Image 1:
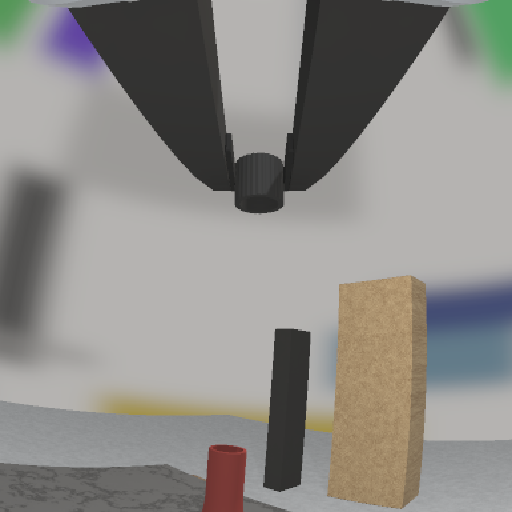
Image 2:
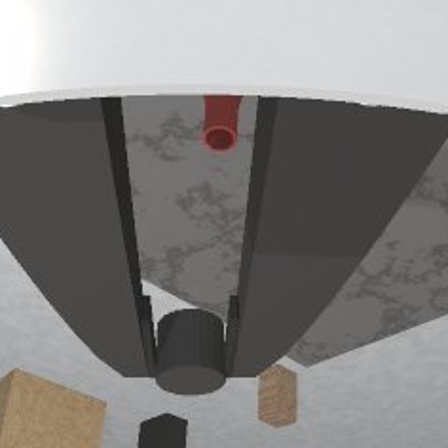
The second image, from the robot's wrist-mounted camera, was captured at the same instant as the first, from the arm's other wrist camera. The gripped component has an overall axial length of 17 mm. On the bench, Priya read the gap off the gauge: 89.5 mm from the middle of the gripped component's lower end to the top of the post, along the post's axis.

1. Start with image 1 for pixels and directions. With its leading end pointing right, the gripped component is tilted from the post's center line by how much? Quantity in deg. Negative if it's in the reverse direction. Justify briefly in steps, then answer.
Leading end at x=259, y=204
10 mm back along its center line: x=259, y=180
If it were straight, that would be at x=261, y=180
The difference has a component of 2.0 px left
At about 2.61 px/mm, that's 2.0 / 2.61 = 0.8 mm
Its tail end leans asin(0.8 / 10) = 5° that way, so its leading end points right
Answer: 5
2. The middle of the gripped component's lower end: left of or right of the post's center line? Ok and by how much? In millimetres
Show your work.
Leading end at x=259, y=204, post at x=227, y=448
Gap along the axis ≈ 89.5 mm
Pushed straight on, it lands at x=239, y=455
Its miss has a component of 11.8 px right
Scale that way ≈ 2.96 px/mm
Offset = 11.8 / 2.96 = 4.0 mm
Answer: 4.0 mm right
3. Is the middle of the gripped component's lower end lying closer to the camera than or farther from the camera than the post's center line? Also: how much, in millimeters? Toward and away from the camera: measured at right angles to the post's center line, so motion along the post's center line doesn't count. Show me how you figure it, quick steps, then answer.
Image 1: leading end at x=259, y=204, post at x=227, y=448
Image 2: leading end at x=190, y=326, post at x=219, y=139
Let g be the gap along the axis, d the offset away from image 1's camera, and s the offset to the right in image 1
s ≈ 4.0 mm
In image 1 it looks 85.2 mm out along the axis: 0.97 g + 0.23 d = 85.2
In image 2 it looks 51.2 mm out along the axis: 0.64 g + 0.76 d + 0.05 s = 51.2
Solving: g = 89.9 mm, d = -8.6 mm
Answer: 8.6 mm closer
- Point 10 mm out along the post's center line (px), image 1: x=230, y=422
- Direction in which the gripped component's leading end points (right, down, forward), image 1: [0.01, 0.92, -0.40]
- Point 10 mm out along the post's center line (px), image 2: x=218, y=156
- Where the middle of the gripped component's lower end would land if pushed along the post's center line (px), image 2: x=208, y=122
